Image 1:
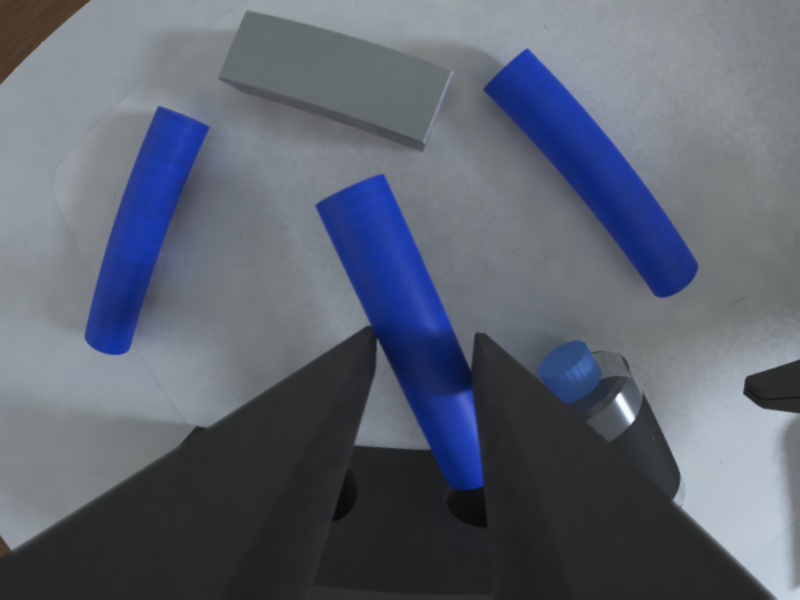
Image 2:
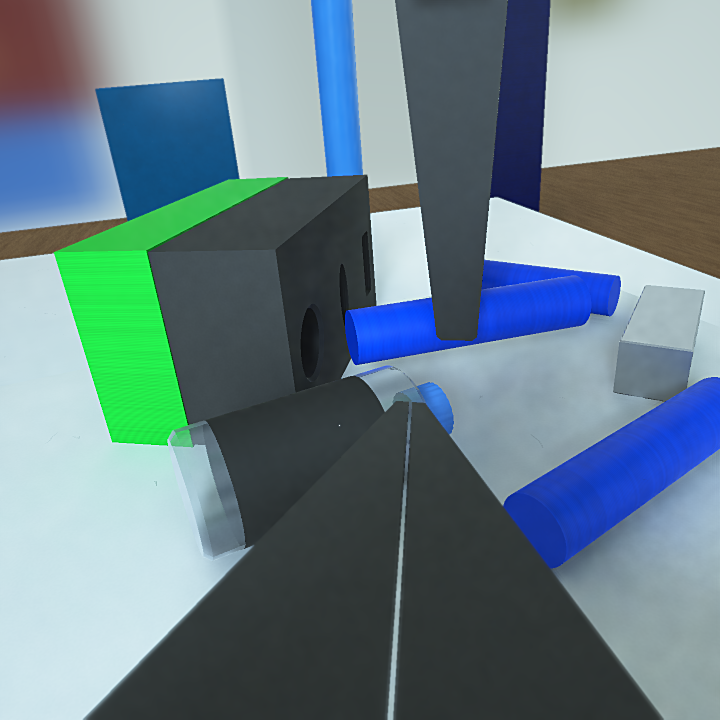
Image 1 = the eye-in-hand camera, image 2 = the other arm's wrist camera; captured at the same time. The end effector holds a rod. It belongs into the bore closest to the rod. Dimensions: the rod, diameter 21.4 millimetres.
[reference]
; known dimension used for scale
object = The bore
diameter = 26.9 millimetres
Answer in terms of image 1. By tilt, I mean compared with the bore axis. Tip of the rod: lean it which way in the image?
Left
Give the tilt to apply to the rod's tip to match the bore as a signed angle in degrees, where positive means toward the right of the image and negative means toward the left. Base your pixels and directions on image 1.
-26°
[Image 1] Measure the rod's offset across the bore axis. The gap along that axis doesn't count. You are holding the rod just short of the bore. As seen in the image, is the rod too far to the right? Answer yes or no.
No
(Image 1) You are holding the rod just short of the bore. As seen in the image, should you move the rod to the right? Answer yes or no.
Yes
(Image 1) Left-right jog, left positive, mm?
-5 mm
